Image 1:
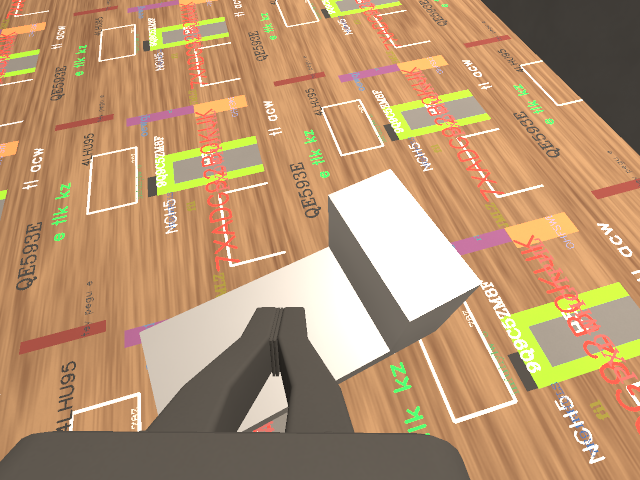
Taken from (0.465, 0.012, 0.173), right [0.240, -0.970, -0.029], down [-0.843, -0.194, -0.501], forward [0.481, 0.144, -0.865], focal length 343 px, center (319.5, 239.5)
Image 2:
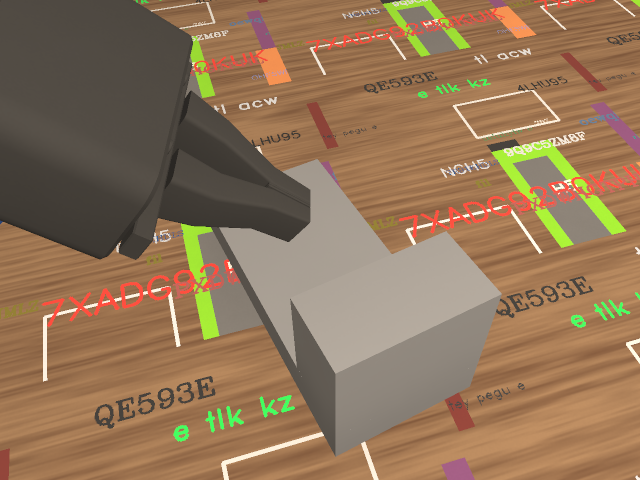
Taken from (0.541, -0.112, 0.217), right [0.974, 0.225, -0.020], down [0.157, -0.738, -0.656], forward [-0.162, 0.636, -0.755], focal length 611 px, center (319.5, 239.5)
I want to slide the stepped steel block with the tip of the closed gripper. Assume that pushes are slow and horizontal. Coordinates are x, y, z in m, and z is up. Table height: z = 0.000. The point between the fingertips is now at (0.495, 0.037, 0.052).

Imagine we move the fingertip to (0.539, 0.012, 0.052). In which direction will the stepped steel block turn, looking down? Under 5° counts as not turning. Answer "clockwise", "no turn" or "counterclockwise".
no turn
